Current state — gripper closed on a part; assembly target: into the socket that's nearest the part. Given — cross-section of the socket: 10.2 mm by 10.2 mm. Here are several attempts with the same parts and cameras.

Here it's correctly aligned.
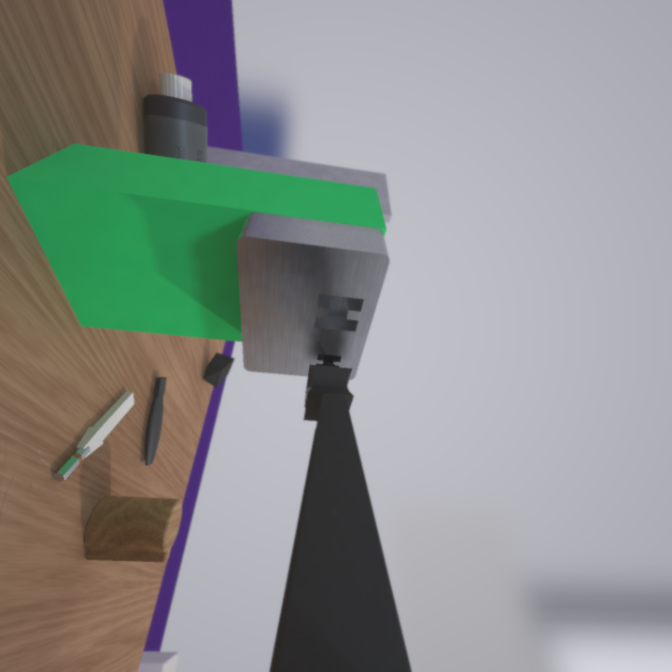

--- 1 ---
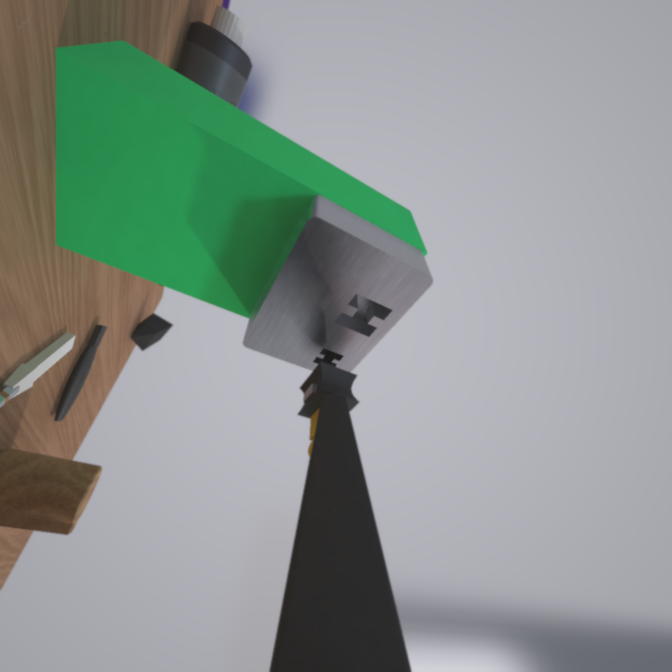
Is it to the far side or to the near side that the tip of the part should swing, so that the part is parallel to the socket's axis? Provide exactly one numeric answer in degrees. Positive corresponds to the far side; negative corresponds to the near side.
0
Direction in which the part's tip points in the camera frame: [0.00, -0.67, 0.74]

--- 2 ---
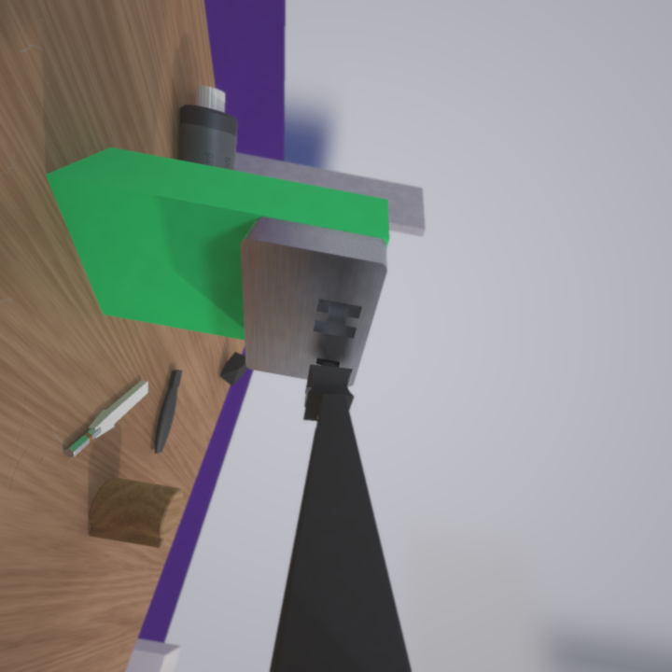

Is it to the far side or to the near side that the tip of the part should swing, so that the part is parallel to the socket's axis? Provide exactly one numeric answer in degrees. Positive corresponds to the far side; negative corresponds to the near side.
1
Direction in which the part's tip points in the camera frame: [0.00, -0.68, 0.73]

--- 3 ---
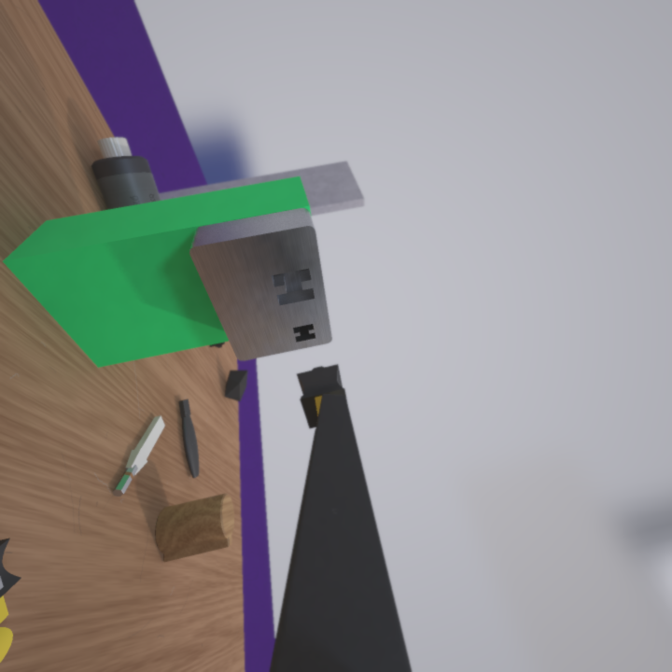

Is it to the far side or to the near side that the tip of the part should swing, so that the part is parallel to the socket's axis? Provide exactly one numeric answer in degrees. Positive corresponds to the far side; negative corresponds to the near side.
-3
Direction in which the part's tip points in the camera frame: [-0.18, -0.61, 0.77]

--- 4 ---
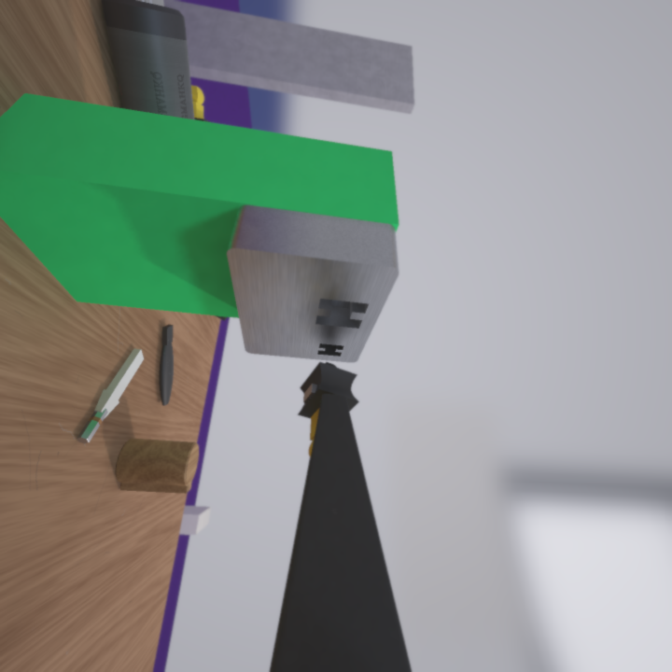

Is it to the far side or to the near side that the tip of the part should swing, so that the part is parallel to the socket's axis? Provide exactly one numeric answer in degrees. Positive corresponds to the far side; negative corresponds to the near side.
-16
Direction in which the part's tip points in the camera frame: [0.00, -0.68, 0.73]
